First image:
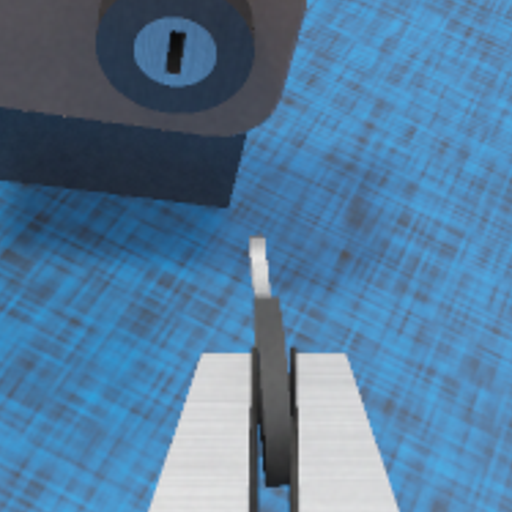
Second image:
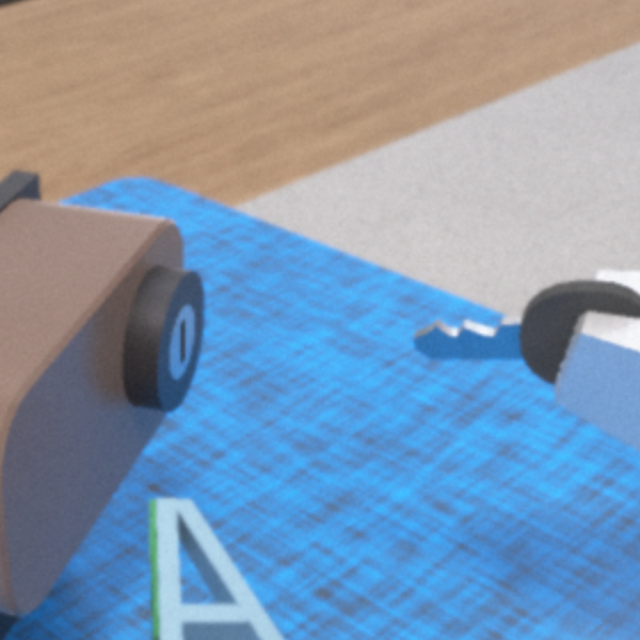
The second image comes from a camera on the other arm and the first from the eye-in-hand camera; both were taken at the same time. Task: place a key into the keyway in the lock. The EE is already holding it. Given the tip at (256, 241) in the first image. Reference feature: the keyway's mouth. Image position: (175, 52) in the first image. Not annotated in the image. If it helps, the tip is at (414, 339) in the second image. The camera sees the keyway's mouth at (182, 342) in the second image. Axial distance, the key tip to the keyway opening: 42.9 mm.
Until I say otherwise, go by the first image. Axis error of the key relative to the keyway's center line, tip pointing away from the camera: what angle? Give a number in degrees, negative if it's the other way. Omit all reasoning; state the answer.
11

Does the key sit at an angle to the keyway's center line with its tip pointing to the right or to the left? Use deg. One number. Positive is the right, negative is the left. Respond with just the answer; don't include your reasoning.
-2

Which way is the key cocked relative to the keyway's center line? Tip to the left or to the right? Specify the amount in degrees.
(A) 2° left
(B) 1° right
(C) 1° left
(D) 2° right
A

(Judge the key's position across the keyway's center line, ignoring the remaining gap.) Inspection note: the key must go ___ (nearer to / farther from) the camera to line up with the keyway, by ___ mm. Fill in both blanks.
Nearer to, 1 mm

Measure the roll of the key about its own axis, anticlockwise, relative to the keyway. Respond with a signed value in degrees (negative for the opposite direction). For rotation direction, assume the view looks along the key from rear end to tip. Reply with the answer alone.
12

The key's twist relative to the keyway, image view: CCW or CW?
CCW
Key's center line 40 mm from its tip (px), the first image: (276, 442)
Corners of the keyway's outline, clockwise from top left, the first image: (170, 29), (186, 32), (179, 74), (164, 72)
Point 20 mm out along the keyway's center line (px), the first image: (172, 131)
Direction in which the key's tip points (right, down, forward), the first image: [-0.08, -0.71, 0.70]
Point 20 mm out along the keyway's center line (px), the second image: (280, 358)
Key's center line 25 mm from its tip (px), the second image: (550, 337)
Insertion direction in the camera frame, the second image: [-0.93, -0.20, 0.32]
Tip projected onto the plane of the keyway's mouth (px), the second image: (204, 306)
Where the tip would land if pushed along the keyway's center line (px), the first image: (251, 59)
